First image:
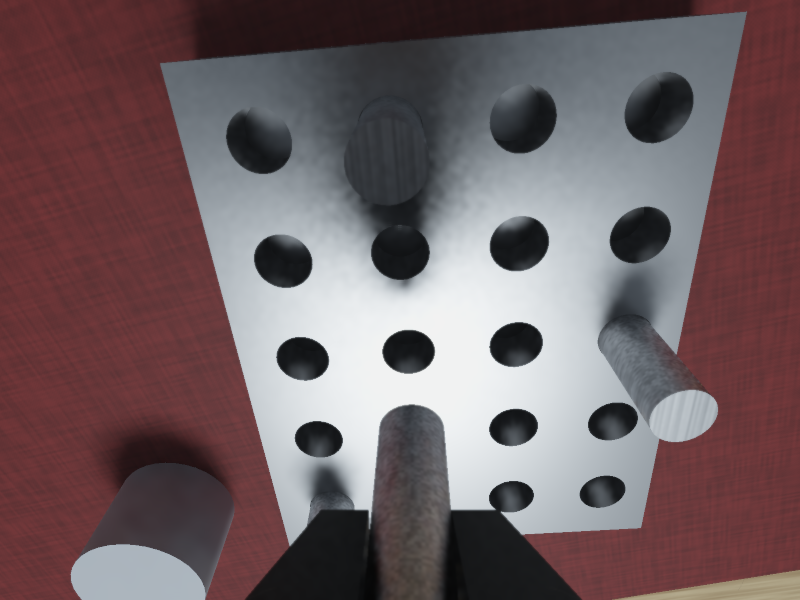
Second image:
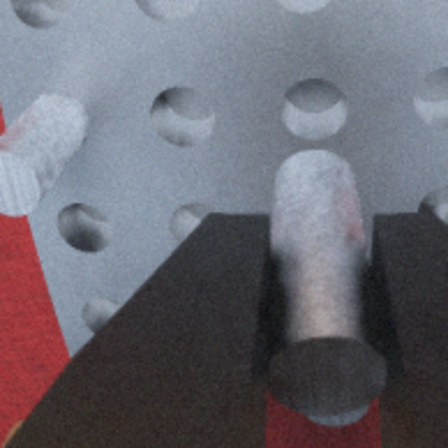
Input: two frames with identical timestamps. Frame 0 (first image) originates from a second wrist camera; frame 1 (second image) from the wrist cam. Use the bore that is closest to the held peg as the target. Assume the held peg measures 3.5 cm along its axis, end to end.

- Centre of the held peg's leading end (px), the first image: (411, 430)
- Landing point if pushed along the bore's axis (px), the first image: (409, 348)
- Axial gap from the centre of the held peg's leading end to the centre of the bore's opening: 24 mm
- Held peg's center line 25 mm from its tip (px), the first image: (410, 574)
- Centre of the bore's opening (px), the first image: (408, 352)
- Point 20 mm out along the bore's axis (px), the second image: (315, 165)
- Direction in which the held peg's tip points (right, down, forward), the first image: [0.02, -0.45, 0.89]
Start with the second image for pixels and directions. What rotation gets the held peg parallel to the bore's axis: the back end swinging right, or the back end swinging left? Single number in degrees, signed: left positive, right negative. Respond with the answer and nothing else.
1.4
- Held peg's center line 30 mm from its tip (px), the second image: (324, 340)
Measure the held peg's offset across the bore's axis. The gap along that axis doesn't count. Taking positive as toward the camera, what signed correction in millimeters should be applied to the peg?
+1 mm
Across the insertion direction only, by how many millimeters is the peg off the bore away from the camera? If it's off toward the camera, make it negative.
+1 mm
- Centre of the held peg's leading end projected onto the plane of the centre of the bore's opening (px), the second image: (313, 114)
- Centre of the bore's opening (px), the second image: (314, 109)
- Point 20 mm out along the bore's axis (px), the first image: (410, 417)
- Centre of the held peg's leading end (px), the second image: (314, 185)
